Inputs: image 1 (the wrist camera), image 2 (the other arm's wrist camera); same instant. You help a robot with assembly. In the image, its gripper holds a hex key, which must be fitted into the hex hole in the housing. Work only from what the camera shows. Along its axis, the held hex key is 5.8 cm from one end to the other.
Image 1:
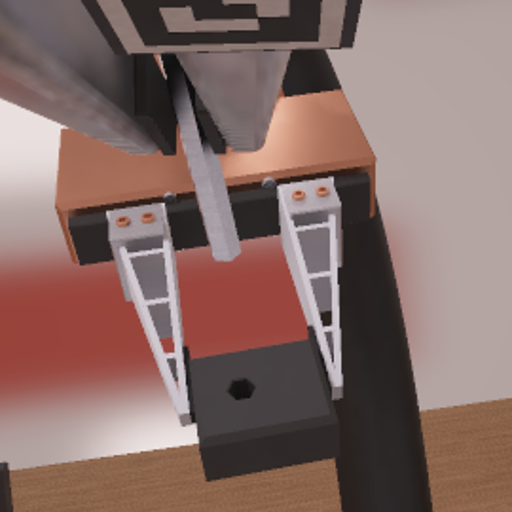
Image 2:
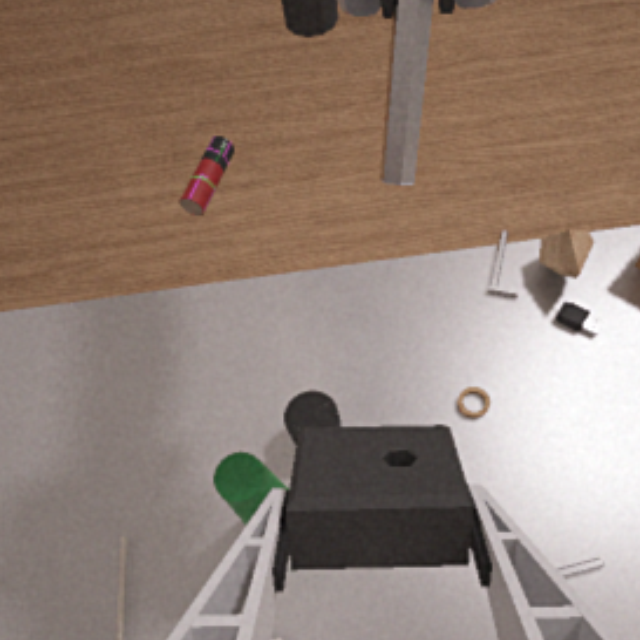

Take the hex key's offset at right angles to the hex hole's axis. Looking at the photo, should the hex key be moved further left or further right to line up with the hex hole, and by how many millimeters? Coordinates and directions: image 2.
Further right, 1 mm
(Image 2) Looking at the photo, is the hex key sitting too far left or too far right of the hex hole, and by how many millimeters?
Too far left, 1 mm
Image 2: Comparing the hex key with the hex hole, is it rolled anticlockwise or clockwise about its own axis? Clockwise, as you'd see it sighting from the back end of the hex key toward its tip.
Clockwise
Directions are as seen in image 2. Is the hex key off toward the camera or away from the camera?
away from the camera
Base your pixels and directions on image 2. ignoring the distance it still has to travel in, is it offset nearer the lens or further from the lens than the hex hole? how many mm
further from the lens, 8 mm
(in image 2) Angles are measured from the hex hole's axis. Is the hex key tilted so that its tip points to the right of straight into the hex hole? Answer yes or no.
no
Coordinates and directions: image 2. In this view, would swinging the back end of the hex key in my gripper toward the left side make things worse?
No
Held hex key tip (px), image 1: (226, 253)
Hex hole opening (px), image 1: (241, 388)
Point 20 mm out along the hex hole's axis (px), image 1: (234, 334)
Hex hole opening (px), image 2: (399, 457)
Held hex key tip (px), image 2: (396, 183)
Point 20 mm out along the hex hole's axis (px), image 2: (401, 367)
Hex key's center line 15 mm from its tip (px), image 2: (405, 87)
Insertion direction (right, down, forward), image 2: [0.01, 0.89, 0.45]
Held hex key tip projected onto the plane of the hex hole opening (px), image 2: (394, 436)
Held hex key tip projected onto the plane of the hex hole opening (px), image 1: (248, 413)
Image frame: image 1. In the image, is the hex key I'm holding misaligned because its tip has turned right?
Yes
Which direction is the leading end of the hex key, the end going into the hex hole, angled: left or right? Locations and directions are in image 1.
right
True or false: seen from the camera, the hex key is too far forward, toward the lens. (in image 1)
True
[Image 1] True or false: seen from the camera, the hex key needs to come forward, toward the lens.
False
